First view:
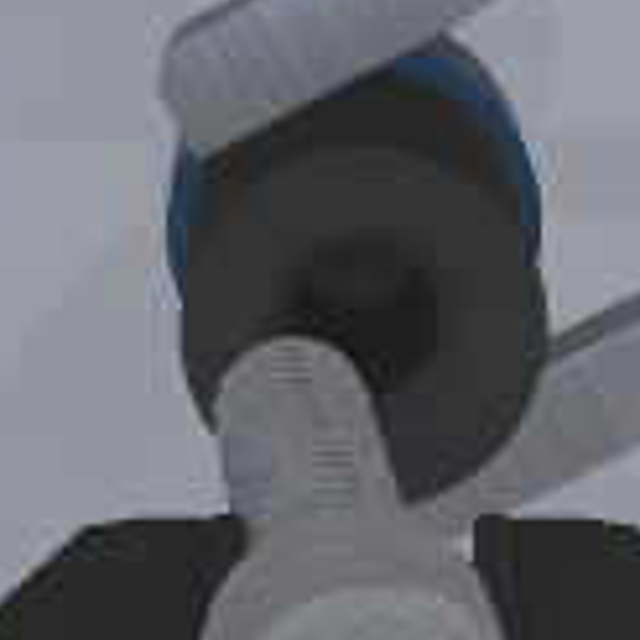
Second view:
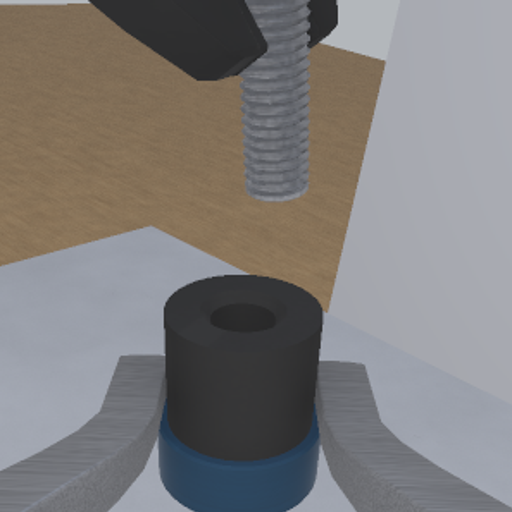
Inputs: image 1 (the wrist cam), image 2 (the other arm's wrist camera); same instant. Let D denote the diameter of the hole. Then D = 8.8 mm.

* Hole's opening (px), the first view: (364, 330)
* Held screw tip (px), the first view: (290, 410)
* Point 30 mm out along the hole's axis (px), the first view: (388, 577)
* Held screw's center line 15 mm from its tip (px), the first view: (325, 555)
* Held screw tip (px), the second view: (277, 189)
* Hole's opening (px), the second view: (243, 310)
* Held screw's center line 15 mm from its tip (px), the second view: (274, 59)
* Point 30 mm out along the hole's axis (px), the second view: (252, 65)
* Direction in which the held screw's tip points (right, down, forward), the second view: [0.07, 0.76, 0.64]
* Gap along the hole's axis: 15.3 mm
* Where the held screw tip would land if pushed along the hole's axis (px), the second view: (270, 300)
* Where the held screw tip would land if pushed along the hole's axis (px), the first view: (288, 301)
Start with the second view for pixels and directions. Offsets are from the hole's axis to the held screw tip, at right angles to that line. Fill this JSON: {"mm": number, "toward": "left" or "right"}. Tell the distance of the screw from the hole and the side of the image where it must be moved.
{"mm": 3.5, "toward": "left"}
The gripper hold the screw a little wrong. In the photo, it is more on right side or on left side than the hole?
Right side
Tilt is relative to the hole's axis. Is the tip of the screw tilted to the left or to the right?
The tip is tilted to the right.
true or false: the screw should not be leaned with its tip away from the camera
true
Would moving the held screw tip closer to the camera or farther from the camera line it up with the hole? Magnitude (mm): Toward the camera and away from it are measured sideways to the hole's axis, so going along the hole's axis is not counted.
3.0 mm closer
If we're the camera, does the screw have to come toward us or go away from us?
toward us
